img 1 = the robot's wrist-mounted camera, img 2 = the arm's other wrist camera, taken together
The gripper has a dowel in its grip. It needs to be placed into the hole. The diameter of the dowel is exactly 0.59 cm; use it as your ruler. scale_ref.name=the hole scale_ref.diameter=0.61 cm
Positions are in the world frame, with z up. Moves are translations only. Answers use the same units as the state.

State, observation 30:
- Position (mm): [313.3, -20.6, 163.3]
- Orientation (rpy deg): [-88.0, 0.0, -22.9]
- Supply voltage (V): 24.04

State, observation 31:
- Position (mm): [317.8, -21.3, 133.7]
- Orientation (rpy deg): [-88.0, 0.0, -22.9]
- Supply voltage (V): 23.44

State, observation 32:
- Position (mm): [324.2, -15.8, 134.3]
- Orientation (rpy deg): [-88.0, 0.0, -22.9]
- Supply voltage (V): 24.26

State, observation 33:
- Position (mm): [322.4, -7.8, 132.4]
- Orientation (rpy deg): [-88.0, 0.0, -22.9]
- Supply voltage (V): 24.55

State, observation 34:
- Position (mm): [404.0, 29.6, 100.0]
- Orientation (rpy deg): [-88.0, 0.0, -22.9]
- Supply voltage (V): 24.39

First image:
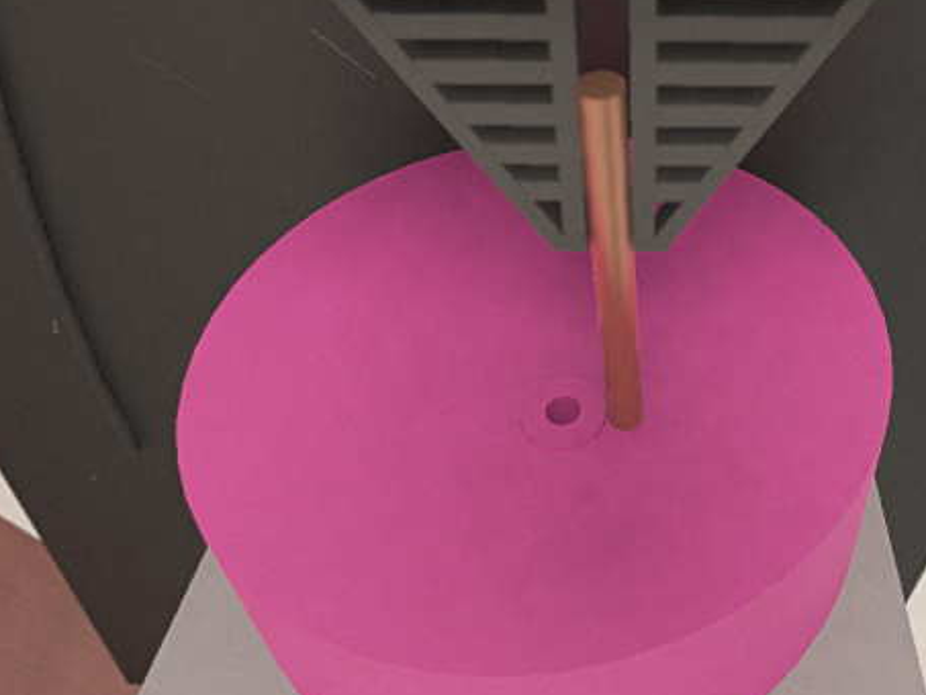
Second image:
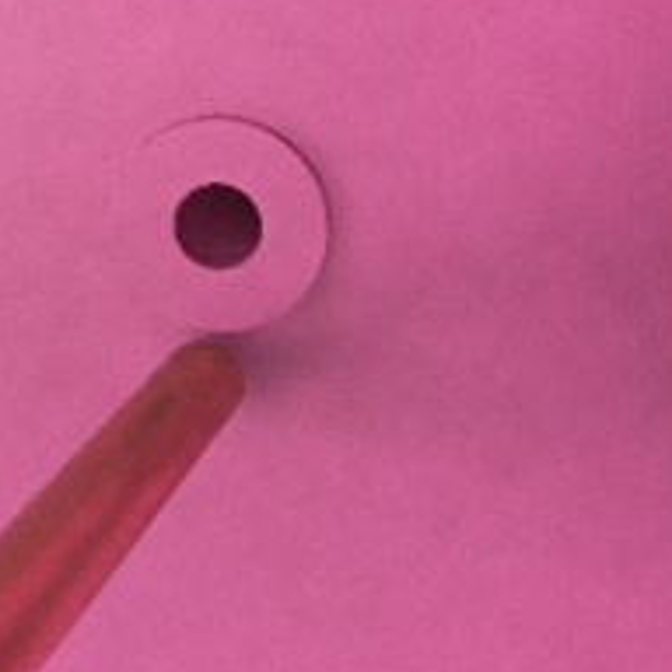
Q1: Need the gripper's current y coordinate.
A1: 29.6
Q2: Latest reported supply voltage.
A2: 24.39 V
